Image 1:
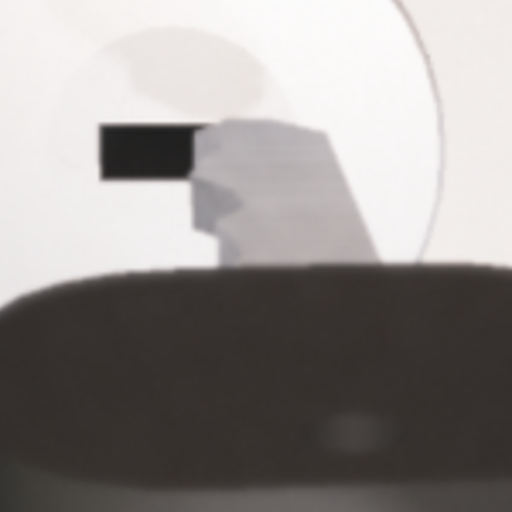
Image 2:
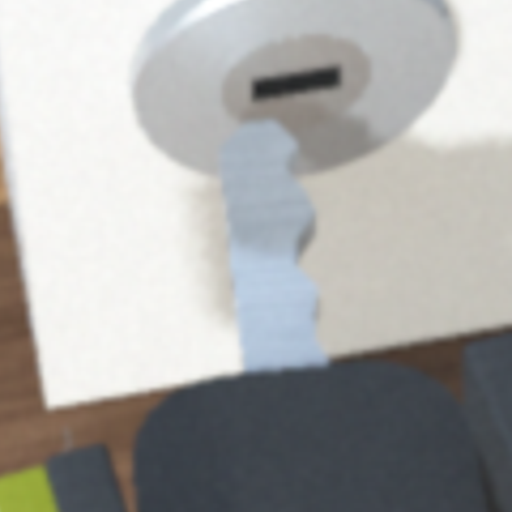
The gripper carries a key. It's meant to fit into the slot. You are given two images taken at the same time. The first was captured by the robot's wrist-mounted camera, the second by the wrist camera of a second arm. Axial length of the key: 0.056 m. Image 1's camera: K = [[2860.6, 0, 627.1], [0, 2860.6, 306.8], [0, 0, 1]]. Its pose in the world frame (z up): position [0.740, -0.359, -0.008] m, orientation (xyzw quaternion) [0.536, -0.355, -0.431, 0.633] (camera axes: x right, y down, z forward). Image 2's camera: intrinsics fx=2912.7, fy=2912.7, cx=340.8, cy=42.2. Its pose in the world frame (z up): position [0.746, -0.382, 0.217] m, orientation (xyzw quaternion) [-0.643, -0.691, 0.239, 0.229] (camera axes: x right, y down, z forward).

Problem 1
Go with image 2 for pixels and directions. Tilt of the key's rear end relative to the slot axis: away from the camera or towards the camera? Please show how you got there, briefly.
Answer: If it were straight, the key would be seen about 54° from end-on
It's seen about 46° from end-on
Its rear end leans 54 - 46 = 8° towards the camera, so its tip points away from the camera
Answer: towards
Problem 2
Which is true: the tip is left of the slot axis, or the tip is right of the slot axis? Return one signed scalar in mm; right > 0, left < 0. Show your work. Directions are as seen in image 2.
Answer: Tip at x=260, y=131, slot at x=296, y=82
Gap along the axis ≈ 4.0 mm
Pushed straight in, it lands at x=251, y=96
Its miss has a component of 46.9 px left
Scale that way ≈ 11.15 px/mm
Offset = 46.9 / 11.15 = 4.2 mm
Answer: -4.2
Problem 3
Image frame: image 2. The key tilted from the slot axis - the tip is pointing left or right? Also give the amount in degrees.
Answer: right, 5°
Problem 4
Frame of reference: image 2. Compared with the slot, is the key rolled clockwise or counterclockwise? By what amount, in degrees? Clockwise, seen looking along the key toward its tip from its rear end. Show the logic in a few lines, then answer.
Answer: Across its tip, its midline runs from x=247, y=133 to x=273, y=130
Matched to the slot, that would run from x=247, y=133 to x=273, y=130
So it's rolled about 0°
Answer: 0°
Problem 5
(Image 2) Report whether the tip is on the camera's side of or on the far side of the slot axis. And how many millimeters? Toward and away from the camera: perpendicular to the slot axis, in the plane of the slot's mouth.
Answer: far side, 0.4 mm
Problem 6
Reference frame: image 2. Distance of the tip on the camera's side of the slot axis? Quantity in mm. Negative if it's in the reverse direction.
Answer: -0.4
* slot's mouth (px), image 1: x=174, y=152
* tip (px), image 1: x=248, y=143
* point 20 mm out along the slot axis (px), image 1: x=153, y=202
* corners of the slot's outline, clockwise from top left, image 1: x=97, y=122, x=250, y=122, x=251, y=181, x=98, y=181
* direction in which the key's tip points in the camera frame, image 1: [-0.20, -0.30, 0.93]
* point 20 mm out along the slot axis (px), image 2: x=344, y=263
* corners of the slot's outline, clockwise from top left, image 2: x=250, y=79, x=342, y=64, x=341, y=86, x=251, y=101
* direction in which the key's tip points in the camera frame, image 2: [-0.11, -0.69, 0.72]
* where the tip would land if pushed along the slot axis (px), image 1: x=250, y=135
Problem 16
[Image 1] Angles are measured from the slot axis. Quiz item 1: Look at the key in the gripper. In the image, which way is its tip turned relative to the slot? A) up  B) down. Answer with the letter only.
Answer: A
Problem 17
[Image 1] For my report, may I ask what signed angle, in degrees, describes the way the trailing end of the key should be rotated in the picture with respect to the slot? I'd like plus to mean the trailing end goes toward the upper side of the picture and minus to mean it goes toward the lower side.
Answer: +8°
